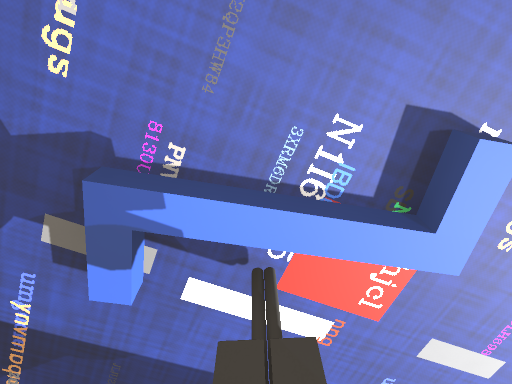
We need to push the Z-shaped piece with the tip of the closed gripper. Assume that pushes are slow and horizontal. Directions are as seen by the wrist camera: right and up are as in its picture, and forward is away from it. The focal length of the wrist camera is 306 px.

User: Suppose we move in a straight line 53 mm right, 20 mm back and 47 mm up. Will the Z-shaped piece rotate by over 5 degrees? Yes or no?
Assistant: Yes

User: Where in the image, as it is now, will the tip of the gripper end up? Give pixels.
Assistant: [392, 176]

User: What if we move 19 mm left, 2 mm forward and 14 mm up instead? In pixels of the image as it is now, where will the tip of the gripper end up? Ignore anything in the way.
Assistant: [225, 247]

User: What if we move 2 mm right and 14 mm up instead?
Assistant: [269, 248]
